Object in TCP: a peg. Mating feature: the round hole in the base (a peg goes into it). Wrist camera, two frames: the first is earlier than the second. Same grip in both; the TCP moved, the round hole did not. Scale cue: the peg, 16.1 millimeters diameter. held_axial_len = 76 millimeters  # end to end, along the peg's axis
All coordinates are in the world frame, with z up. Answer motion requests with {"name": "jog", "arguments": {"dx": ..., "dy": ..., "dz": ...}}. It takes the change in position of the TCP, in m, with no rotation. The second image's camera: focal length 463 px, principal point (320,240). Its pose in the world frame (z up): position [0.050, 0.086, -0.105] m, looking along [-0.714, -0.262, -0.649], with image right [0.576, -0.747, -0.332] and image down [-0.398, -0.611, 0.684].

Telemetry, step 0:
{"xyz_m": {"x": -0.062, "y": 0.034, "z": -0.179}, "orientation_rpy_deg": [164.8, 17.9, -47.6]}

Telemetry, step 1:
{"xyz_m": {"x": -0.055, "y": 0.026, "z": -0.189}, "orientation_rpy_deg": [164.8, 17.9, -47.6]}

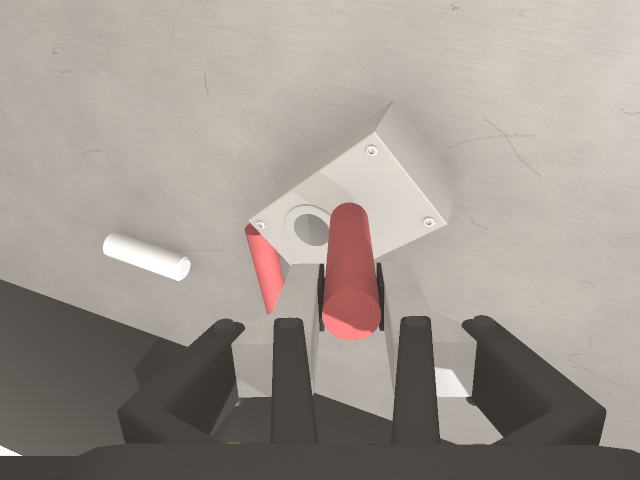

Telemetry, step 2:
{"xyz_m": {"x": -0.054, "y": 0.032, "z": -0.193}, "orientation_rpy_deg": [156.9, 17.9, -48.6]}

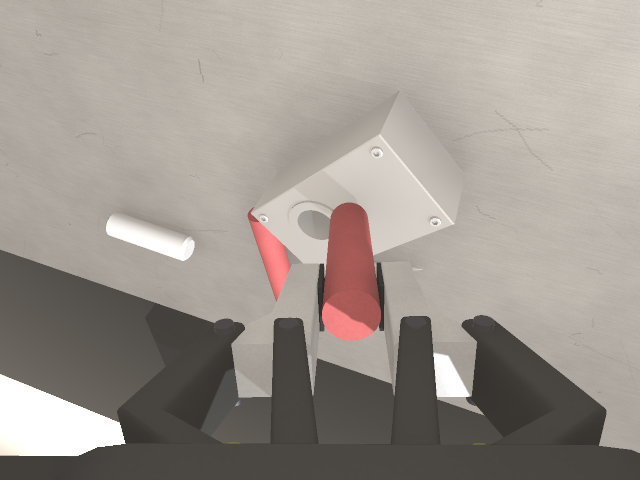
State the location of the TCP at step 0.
{"x": -0.062, "y": 0.034, "z": -0.179}
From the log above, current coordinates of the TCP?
{"x": -0.054, "y": 0.032, "z": -0.193}
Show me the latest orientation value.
[156.9, 17.9, -48.6]
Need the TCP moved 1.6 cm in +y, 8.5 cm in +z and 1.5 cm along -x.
{"name": "jog", "arguments": {"dx": -0.015, "dy": 0.016, "dz": 0.085}}
